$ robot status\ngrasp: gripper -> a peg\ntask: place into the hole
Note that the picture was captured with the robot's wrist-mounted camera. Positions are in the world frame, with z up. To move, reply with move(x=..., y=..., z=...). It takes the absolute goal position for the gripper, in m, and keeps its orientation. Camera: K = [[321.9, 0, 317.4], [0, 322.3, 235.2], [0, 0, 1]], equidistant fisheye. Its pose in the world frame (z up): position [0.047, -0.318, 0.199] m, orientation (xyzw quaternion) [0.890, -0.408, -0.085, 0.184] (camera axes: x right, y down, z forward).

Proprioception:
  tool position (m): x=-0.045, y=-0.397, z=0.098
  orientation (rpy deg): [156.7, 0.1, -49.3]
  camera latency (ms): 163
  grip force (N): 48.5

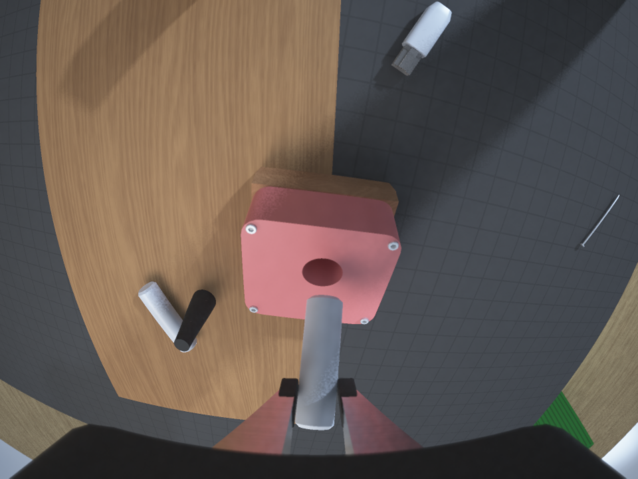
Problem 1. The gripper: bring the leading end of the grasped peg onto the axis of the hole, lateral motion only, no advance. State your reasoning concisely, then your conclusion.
Now at x=-0.045, y=-0.397, z=0.098
Move by x=-0.001, y=0.002, z=0.000
x: -0.045 - 0.001 = -0.046
y: -0.397 + 0.002 = -0.395
z: 0.098 + 0.000 = 0.098
So: move(x=-0.046, y=-0.395, z=0.098)
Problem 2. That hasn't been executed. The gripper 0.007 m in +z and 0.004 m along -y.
move(x=-0.045, y=-0.401, z=0.105)
